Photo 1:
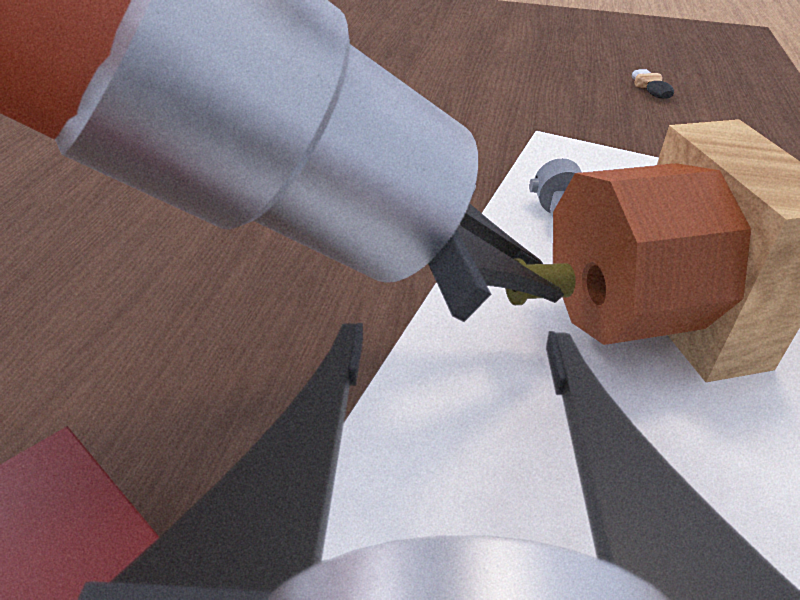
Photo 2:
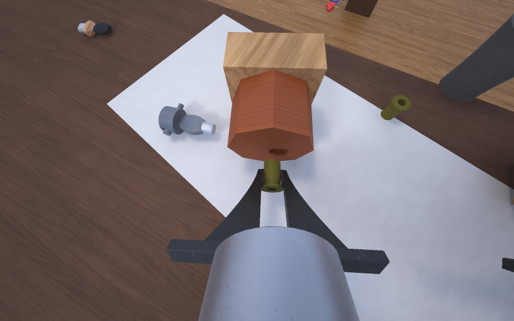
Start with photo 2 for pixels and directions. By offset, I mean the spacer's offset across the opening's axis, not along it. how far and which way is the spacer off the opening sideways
5.3 mm left

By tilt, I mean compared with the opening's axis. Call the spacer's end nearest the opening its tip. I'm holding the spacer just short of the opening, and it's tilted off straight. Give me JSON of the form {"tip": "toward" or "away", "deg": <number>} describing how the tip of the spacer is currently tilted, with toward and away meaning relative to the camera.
{"tip": "away", "deg": 7}

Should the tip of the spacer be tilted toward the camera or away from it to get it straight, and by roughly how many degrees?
Toward the camera, 7°

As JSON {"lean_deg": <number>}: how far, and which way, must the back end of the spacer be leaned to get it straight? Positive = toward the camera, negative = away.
{"lean_deg": -7}
